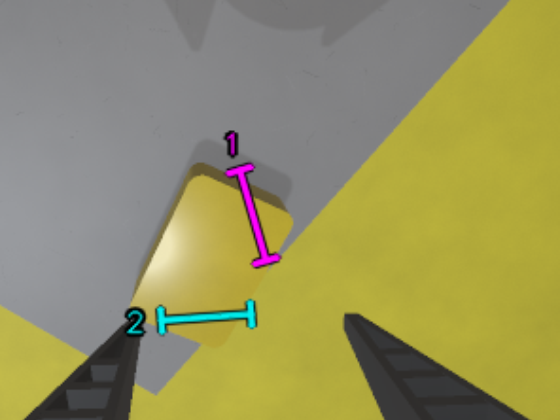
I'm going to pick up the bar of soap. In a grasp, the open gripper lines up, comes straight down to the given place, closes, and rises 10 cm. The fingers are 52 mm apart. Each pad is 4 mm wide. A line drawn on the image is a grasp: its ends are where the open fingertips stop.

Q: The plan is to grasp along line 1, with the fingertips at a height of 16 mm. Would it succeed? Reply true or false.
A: false
